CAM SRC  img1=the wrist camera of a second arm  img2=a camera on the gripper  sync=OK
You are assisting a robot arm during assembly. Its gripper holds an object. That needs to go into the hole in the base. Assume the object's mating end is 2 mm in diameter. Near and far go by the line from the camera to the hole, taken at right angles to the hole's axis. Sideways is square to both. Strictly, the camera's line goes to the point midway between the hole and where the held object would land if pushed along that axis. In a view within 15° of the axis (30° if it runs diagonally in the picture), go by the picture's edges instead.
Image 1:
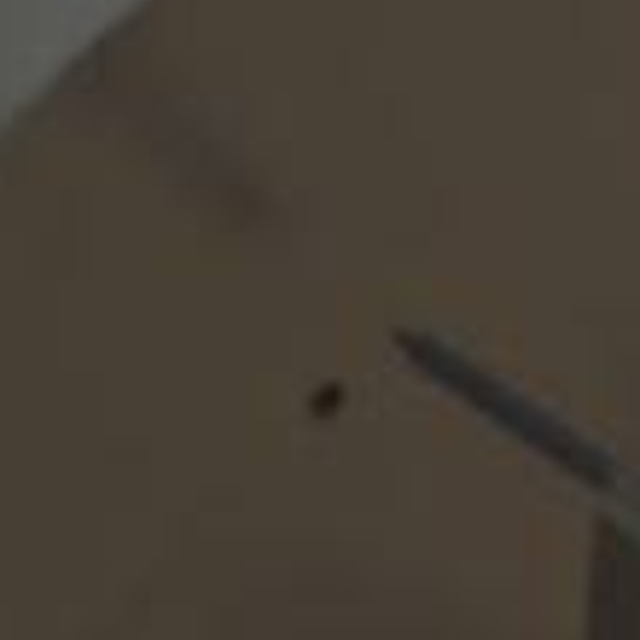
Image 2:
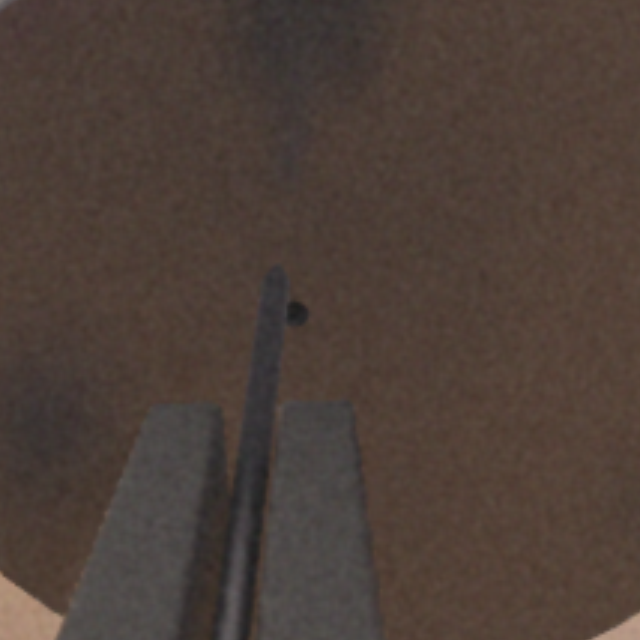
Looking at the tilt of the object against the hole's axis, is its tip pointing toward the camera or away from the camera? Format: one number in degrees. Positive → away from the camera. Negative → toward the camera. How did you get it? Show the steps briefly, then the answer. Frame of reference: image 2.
Tip at (278, 264)
30 mm back along its center line: (248, 500)
If it were straight, that would be at (248, 539)
The difference has a component of 37.4 px toward the camera
At about 13.24 px/mm, that's 37.4 / 13.24 = 2.8 mm
Its back end leans asin(2.8 / 30) = 5° that way, so its tip points away from the camera
Final answer: 5
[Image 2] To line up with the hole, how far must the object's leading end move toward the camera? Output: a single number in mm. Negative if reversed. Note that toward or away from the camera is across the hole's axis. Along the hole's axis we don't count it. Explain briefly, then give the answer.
Image 2: tip at (278, 264), hole at (293, 314)
Image 1: tip at (390, 328), hole at (326, 401)
Let g be the gap along the axis, d the offset away from image 2's camera, and s the offset to the right in image 2
s ≈ -1.5 mm
In image 2 it looks -3.5 mm out along the axis: 0.56 g + 0.83 d + 0.01 s = -3.5
In image 1 it looks -5.2 mm across the axis (down is positive): 0.79 d - 0.61 s = -5.2
Solving: g = 5.2 mm, d = -7.7 mm
Final answer: -7.7
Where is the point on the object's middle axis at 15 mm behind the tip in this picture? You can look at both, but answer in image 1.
(561, 445)
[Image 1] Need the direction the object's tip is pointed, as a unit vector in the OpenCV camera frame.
[-0.61, -0.48, 0.63]
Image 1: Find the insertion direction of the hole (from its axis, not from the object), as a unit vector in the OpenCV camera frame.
[-0.60, -0.56, 0.57]
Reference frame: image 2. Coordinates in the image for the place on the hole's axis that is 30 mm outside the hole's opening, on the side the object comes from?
(269, 578)
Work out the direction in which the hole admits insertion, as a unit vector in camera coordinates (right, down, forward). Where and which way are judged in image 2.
[-0.01, -0.56, 0.83]
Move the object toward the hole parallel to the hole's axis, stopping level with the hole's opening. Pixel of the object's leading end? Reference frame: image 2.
(282, 227)
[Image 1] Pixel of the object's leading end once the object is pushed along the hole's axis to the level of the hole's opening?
(334, 282)
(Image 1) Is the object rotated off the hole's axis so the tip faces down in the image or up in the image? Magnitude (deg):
Down, 4°
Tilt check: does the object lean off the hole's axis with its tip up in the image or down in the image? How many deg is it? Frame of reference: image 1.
Down, 4°
